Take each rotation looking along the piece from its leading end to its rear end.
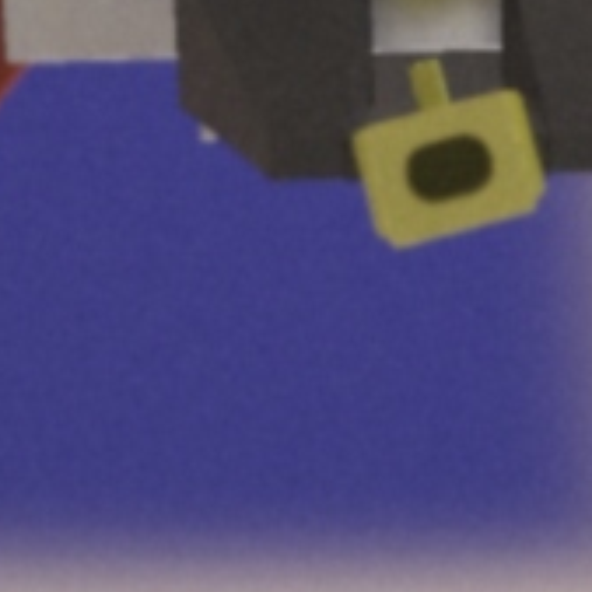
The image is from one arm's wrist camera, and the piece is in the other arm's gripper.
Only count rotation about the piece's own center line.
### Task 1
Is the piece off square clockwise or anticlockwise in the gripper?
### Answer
Anticlockwise
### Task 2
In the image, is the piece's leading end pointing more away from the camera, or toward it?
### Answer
Toward
